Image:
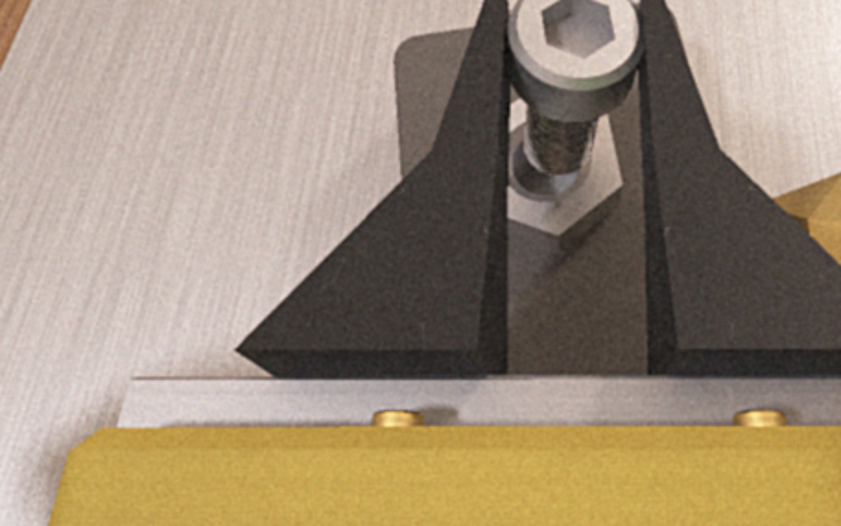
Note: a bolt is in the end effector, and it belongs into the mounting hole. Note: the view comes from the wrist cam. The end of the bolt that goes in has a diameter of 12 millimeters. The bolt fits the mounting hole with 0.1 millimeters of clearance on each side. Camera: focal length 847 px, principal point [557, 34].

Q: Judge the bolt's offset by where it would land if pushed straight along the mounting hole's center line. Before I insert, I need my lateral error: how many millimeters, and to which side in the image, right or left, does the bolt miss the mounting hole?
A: 2.3 mm, right

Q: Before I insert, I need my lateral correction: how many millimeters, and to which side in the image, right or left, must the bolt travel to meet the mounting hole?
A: 2.3 mm, left

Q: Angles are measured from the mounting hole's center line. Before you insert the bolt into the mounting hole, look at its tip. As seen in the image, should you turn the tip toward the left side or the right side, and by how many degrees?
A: The right side, 5 degrees
